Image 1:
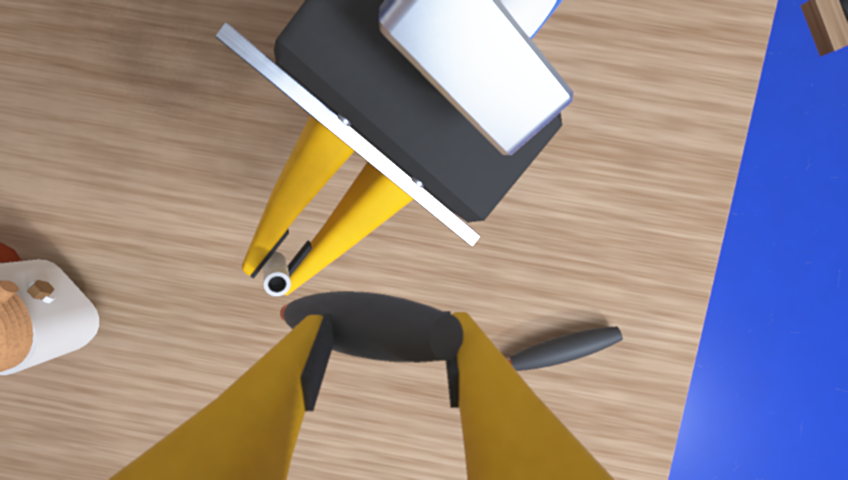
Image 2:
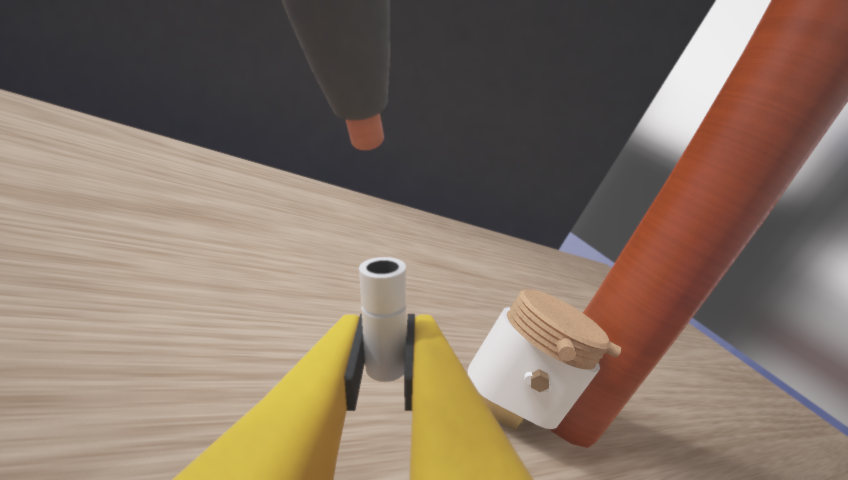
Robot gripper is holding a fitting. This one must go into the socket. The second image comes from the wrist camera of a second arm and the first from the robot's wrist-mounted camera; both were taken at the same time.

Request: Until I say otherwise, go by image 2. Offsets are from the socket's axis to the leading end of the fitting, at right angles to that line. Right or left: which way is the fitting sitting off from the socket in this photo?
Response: left
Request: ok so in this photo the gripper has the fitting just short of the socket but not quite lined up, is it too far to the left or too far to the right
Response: too far to the left
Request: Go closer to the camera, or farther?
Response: Farther.
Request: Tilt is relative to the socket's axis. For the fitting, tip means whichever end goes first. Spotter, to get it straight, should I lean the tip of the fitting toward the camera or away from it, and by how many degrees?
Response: Toward the camera, 26.8°
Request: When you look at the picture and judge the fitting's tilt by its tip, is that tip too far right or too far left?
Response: The tip is too far right.
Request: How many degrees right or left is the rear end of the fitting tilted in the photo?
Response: 7.5° left.
